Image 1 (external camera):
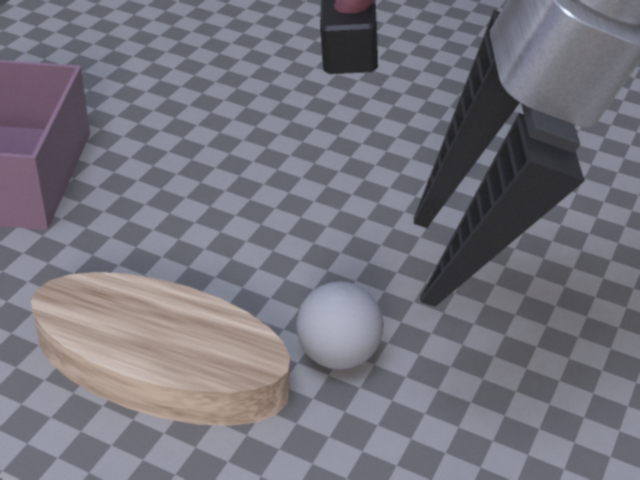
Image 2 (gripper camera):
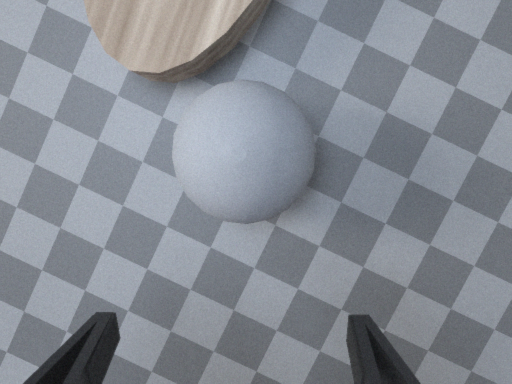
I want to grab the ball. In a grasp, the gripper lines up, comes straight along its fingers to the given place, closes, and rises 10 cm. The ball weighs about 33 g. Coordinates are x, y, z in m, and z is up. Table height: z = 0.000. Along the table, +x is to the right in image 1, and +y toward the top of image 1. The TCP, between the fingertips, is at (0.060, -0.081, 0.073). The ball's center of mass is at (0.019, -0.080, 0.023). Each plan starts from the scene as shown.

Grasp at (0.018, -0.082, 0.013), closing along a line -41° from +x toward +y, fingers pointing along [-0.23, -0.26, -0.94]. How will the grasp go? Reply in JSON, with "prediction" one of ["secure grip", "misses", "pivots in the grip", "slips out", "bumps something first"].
{"prediction": "secure grip"}

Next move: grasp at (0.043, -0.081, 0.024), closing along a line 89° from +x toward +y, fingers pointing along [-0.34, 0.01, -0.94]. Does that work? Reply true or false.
false

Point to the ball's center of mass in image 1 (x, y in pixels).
(339, 325)

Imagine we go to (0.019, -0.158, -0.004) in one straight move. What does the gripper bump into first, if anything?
The ball

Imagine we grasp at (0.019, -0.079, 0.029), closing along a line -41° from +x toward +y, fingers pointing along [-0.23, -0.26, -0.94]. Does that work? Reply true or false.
true

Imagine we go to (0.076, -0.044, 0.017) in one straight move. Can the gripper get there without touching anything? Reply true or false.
true
